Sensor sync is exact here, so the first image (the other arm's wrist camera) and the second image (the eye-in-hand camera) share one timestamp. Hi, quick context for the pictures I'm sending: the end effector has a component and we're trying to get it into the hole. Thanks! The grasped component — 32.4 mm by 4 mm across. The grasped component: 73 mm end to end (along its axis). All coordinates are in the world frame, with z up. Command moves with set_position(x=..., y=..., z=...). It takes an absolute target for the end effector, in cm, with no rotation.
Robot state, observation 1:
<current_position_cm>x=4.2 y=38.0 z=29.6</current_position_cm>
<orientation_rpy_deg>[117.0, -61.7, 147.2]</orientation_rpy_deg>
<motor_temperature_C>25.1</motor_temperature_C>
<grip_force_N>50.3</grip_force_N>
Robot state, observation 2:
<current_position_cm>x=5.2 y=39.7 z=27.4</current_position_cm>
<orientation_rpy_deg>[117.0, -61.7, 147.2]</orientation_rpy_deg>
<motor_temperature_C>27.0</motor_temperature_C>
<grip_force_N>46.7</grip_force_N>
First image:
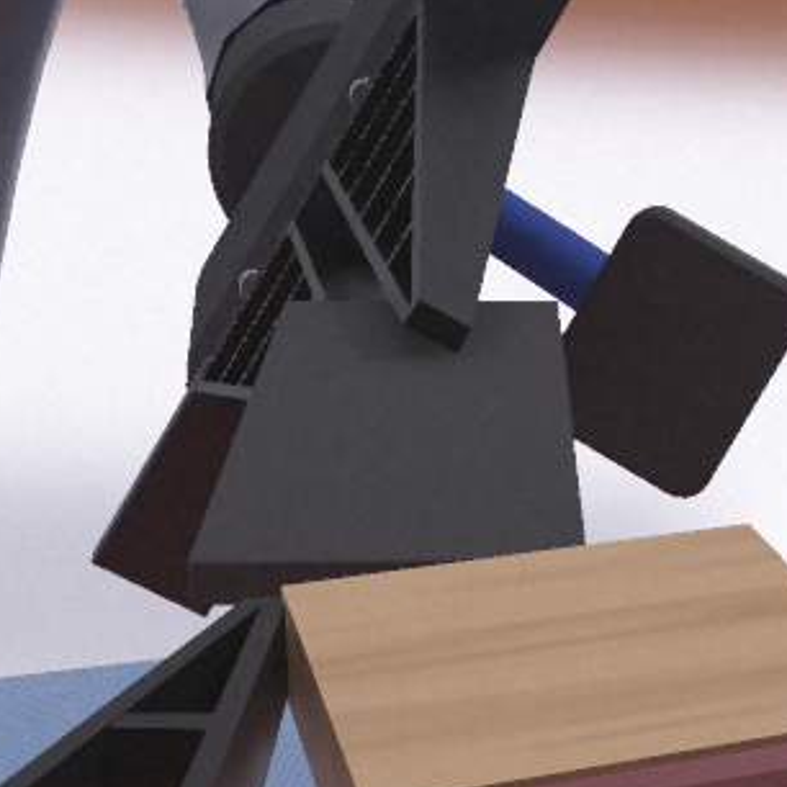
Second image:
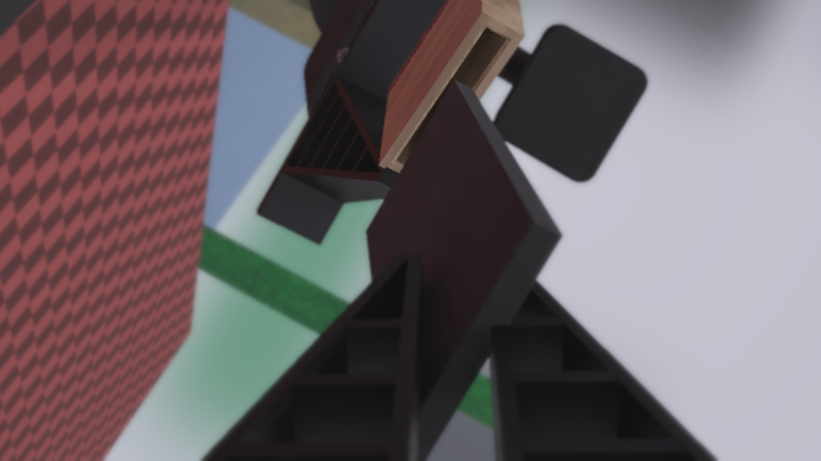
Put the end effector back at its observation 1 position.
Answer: set_position(x=4.2, y=38.0, z=29.6)
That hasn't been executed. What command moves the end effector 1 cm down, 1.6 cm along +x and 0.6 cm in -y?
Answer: set_position(x=6.8, y=39.1, z=26.4)
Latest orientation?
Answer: [117.0, -61.7, 147.2]
